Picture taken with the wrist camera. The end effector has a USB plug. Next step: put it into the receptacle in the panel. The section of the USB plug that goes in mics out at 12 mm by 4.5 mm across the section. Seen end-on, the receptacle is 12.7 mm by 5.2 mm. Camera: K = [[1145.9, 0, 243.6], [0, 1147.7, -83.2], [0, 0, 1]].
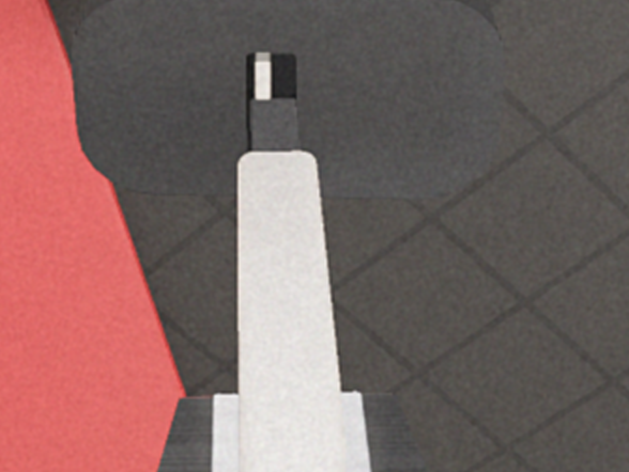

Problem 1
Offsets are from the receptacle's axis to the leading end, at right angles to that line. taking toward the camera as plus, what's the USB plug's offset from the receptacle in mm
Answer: -2.5 mm
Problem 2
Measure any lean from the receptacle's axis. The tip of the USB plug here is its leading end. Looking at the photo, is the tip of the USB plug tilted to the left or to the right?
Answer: To the left.
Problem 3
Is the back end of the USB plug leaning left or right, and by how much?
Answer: Right, 3°
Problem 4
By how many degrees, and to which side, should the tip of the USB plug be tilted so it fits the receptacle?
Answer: 3° to the right
